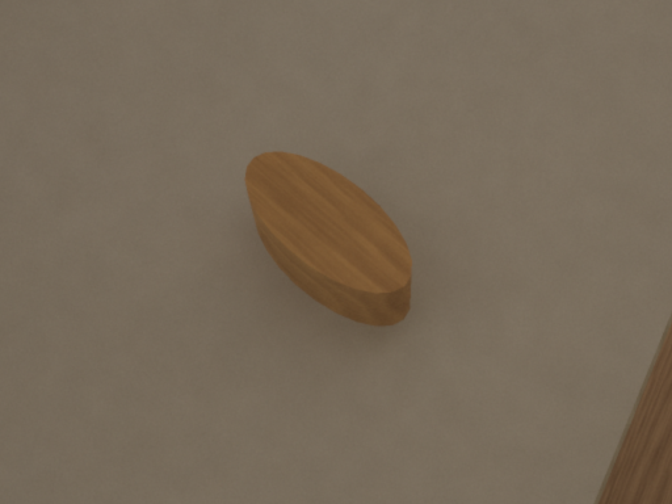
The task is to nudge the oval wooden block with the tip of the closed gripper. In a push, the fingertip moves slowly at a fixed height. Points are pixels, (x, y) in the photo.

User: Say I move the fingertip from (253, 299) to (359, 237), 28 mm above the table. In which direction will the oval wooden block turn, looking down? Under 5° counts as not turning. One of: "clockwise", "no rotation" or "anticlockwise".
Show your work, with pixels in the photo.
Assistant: In the photo, it goes mostly right.
The center of mass is at (328, 237). Projected to the push's height, it's at (326, 226).
The push's line passes below the center of mass.
Pushing right, below the center of mass, turns it counterclockwise.
Answer: anticlockwise
